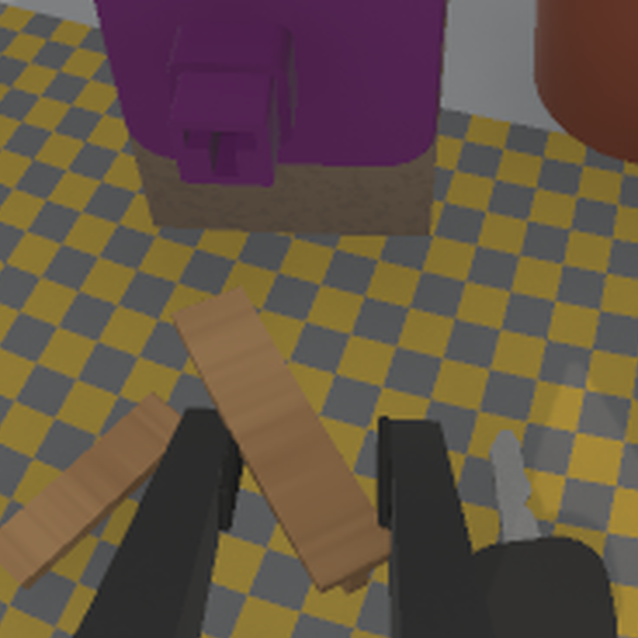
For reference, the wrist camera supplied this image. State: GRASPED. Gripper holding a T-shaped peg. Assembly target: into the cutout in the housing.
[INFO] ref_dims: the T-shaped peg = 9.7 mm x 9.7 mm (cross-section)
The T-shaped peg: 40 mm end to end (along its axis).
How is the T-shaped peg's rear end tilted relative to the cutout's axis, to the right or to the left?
Right
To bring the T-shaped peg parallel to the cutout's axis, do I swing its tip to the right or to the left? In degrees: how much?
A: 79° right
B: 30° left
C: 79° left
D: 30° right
D
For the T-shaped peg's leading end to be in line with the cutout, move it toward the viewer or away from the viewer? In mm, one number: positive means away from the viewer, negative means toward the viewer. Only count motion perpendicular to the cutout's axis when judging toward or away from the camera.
-0.7
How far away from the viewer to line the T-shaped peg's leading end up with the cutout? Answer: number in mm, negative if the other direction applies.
-0.7
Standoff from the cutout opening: 27.3 mm
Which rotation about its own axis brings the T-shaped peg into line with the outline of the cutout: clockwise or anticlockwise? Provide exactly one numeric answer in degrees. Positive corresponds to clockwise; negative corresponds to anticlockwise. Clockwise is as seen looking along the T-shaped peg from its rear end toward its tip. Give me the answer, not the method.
-2
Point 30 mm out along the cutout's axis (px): (193, 331)
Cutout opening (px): (222, 154)
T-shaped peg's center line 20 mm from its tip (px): (277, 442)
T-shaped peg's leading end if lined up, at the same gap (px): (196, 313)
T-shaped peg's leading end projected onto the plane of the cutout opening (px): (233, 159)
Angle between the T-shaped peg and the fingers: 43°
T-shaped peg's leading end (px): (209, 318)
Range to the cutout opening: 14.1 cm
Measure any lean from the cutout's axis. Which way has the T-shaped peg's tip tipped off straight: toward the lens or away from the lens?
Away from the lens, by 7°.
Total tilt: 31°
